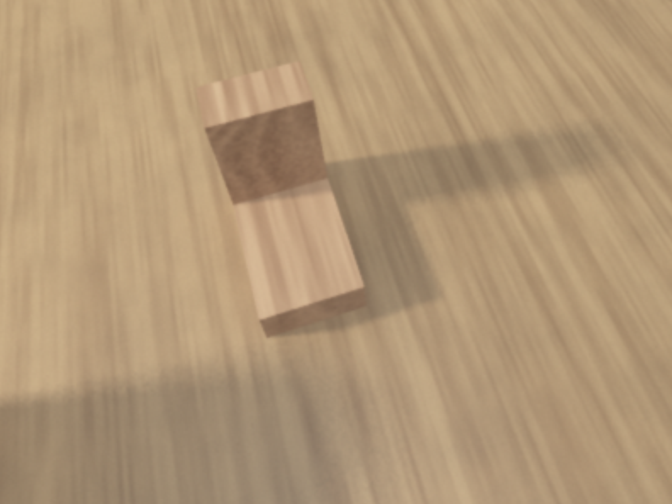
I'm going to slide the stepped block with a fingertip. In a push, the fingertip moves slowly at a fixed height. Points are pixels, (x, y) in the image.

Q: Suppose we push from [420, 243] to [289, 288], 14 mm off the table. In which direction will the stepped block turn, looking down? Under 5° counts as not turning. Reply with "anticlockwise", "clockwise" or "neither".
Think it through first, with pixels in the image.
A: In the image, it goes mostly left.
The center of mass is at [280, 188]. Projected to the push's height, it's at [284, 203].
The push's line passes below the center of mass.
Pushing left, below the center of mass, turns it clockwise.
Answer: clockwise
